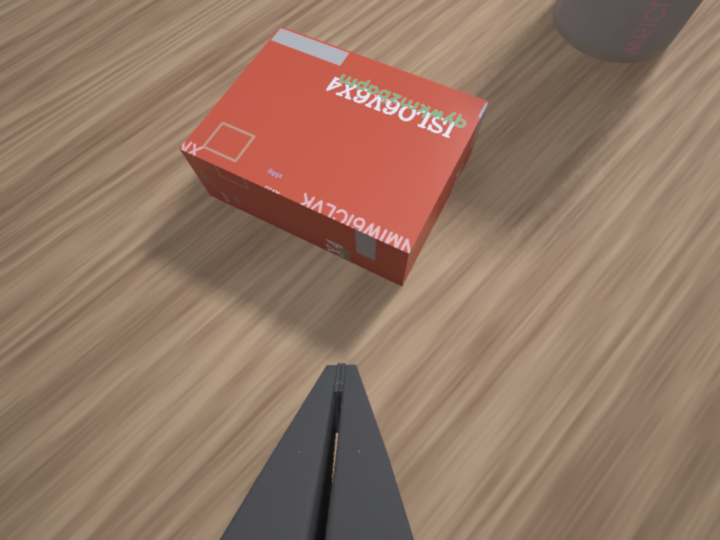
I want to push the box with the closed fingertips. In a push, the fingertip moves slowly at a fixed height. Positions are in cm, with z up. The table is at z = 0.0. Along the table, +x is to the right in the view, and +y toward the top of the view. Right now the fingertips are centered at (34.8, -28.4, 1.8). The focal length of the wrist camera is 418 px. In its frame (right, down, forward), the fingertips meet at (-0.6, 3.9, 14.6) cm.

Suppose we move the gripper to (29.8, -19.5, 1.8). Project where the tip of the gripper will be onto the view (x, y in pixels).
(229, 172)

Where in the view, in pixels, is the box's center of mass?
(339, 151)

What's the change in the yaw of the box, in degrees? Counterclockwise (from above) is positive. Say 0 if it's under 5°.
-13
